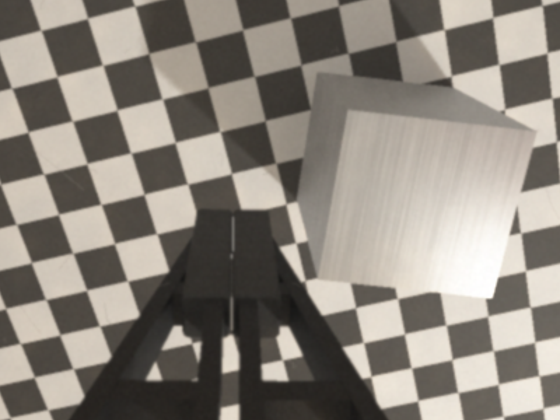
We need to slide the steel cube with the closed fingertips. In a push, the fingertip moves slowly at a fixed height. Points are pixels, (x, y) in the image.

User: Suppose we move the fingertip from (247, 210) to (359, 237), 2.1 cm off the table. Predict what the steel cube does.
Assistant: It slides, and turns counterclockwise by about 40° (seen from above).
